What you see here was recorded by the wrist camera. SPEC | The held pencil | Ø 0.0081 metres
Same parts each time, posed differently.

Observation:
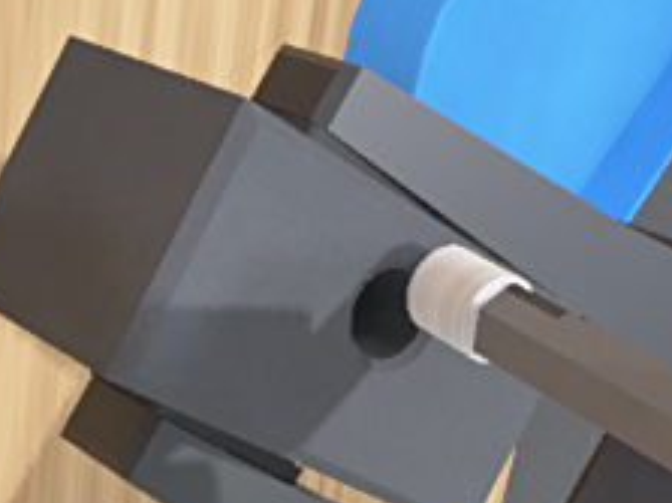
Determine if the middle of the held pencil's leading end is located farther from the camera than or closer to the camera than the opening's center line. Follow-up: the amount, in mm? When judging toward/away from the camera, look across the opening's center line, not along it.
0.2 mm farther
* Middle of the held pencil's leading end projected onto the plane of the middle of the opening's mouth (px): x=414, y=275

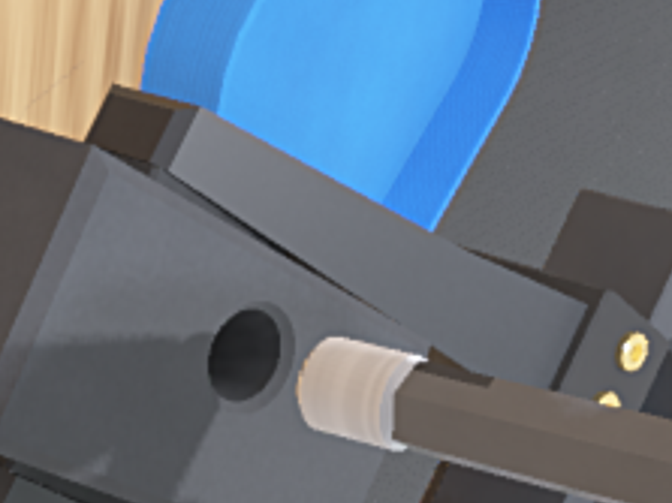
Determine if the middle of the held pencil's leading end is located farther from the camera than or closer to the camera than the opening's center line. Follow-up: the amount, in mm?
3.4 mm closer
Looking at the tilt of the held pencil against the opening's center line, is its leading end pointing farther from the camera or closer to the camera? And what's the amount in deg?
8.0° closer
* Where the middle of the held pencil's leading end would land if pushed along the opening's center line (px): x=227, y=346

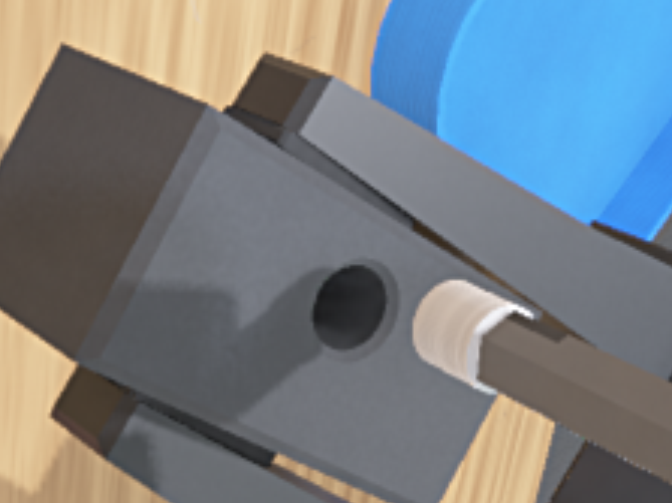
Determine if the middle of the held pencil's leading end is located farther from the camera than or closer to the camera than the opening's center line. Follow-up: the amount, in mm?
1.6 mm closer
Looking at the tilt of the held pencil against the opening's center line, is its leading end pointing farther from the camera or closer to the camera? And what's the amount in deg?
0.0°
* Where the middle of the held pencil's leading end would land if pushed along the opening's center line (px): x=357, y=277

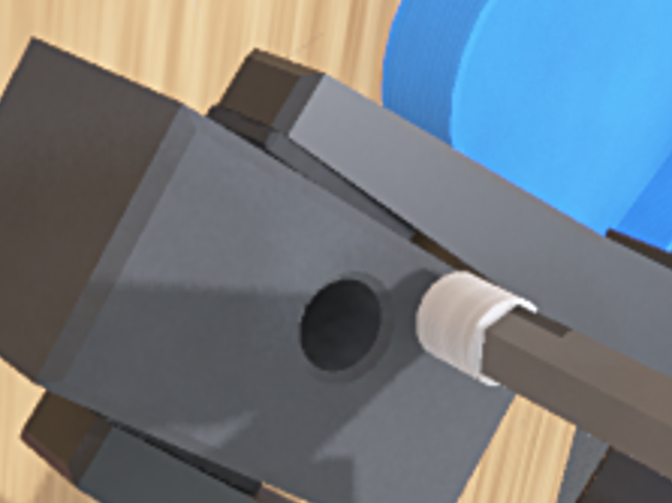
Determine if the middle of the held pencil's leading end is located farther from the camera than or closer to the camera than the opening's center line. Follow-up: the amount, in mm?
7.1 mm farther
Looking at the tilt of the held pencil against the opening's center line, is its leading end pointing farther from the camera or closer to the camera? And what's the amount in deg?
0.6° closer
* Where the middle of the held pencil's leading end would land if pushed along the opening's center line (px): x=428, y=302

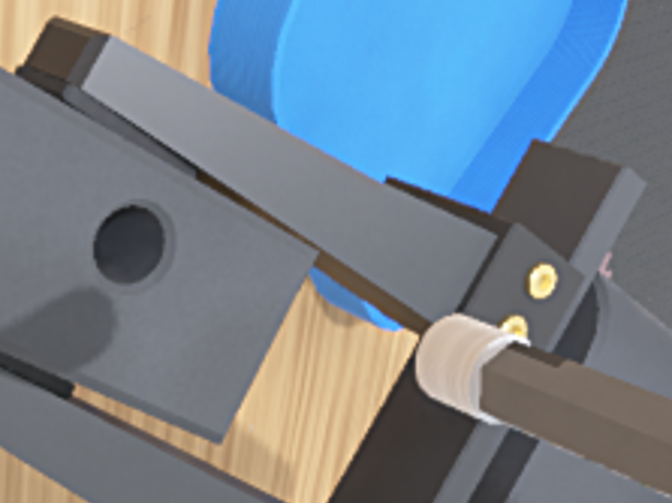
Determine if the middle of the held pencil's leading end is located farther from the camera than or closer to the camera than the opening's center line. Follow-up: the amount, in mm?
5.6 mm farther
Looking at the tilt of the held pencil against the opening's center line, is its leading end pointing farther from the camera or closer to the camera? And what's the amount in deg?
4.9° farther
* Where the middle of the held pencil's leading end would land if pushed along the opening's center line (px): x=188, y=235

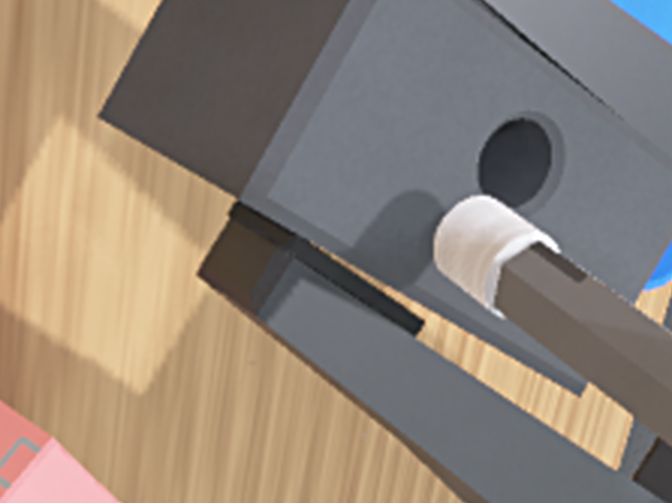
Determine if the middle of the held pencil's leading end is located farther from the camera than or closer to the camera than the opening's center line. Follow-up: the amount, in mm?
7.5 mm closer
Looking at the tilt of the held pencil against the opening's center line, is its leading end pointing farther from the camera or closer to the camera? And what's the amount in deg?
3.4° closer
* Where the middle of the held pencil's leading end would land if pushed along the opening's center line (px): x=429, y=215

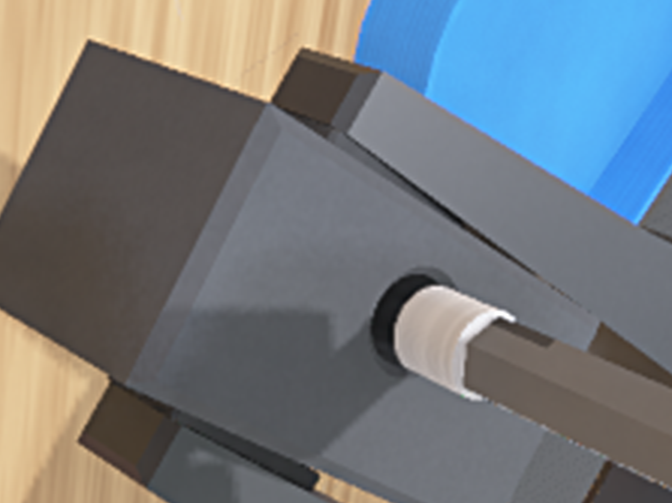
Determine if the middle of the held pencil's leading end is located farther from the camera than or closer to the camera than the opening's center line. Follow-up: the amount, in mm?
0.0 mm
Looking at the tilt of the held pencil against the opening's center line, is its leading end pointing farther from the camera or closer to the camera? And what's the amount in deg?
0.0°
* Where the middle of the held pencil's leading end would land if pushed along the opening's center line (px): x=415, y=322
